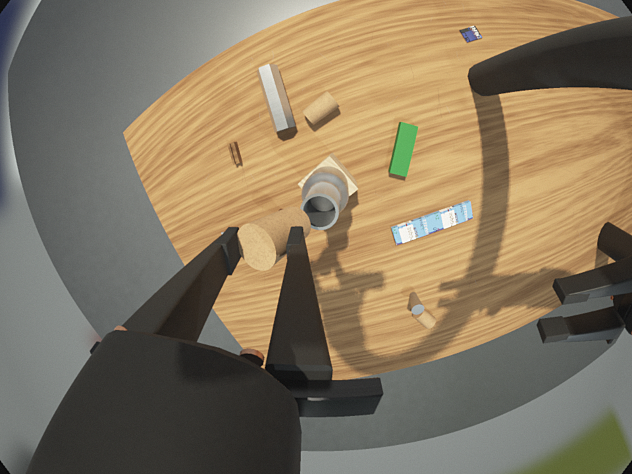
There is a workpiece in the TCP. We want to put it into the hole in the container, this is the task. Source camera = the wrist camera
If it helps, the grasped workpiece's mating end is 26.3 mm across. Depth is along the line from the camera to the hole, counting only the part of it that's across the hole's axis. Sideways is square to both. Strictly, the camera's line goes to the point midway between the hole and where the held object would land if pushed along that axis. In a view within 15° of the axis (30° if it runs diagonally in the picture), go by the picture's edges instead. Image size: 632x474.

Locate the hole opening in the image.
[319, 212]
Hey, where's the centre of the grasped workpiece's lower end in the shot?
[294, 223]
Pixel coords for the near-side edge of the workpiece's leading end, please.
[300, 208]
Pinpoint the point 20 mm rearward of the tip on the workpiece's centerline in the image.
[278, 233]
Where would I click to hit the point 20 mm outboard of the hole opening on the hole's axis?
[316, 220]
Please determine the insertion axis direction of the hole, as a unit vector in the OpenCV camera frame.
[0.12, -0.41, 0.90]
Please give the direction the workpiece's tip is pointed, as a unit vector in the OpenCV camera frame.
[0.43, -0.34, 0.83]
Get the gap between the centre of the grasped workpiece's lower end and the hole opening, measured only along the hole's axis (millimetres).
35.9
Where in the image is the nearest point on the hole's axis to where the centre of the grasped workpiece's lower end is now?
[313, 228]
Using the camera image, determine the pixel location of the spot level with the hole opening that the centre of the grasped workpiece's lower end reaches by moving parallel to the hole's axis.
[303, 208]
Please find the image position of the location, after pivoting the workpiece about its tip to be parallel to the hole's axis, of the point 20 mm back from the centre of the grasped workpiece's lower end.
[288, 235]
